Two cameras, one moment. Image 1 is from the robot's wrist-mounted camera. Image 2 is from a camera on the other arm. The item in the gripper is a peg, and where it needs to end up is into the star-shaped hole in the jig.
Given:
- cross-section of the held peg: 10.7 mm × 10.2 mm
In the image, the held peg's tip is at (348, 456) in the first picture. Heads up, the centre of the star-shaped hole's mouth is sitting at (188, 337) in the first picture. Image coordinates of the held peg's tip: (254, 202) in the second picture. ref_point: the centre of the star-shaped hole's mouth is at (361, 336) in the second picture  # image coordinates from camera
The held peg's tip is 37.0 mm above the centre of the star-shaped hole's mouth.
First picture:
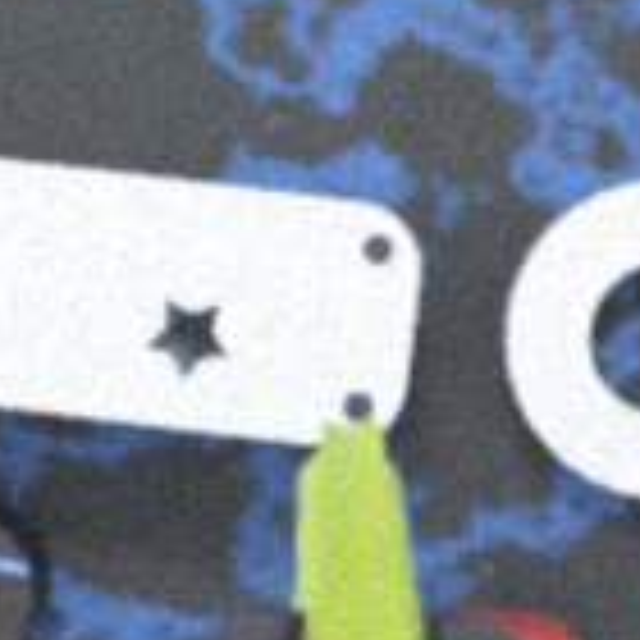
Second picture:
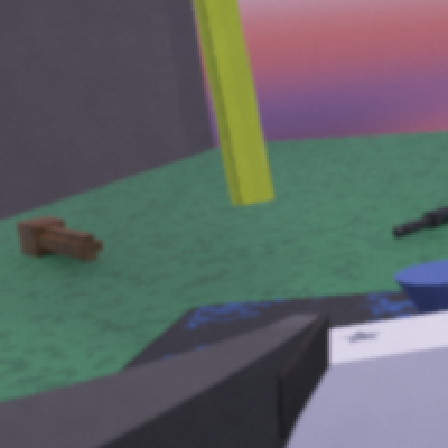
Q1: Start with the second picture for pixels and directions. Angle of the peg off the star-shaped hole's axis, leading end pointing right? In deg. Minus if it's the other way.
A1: 3
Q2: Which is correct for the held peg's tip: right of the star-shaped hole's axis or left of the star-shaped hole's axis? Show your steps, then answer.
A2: Leading end at (254, 202), star-shaped hole at (361, 336)
Gap along the axis ≈ 37.0 mm
Pushed straight in, it lands at (273, 341)
Its miss has a component of 87.7 px left
Scale that way ≈ 3.91 px/mm
Offset = 87.7 / 3.91 = 22.4 mm
So: Left
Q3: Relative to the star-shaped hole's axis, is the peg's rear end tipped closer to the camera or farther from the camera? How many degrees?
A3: Farther, 6°
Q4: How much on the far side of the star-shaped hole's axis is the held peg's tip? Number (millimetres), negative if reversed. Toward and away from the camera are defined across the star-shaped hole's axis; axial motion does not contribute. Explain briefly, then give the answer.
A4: Leading end at (254, 202), star-shaped hole at (361, 336)
Gap along the axis ≈ 37.0 mm
Pushed straight in, it lands at (273, 341)
Its miss has a component of 7.2 px farther from the camera
Scale that way ≈ 1.05 px/mm
Offset = 7.2 / 1.05 = 6.9 mm
So: 6.9
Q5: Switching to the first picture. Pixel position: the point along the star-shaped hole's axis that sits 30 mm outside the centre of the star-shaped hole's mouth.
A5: (164, 354)
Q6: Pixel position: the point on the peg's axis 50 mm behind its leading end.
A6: (357, 585)
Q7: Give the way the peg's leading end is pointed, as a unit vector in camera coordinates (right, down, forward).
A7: [-0.05, -0.25, 0.97]
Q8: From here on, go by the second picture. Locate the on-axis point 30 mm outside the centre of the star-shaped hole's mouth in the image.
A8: (347, 223)
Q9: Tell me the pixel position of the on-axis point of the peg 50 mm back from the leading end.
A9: (216, 3)
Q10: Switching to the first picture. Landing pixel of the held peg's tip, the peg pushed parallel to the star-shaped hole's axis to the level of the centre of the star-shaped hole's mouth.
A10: (353, 422)
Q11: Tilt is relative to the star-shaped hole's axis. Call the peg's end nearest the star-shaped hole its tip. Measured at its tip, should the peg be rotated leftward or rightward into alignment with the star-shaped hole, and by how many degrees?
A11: Rightward, 2°
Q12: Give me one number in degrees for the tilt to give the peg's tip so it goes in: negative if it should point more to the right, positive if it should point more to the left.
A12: -2°
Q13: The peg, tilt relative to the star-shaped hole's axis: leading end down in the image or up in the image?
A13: Up
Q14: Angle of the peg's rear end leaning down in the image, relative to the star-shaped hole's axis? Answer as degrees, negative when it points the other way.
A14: 6
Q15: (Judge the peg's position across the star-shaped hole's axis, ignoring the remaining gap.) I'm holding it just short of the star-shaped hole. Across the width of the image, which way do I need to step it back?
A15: To the left.
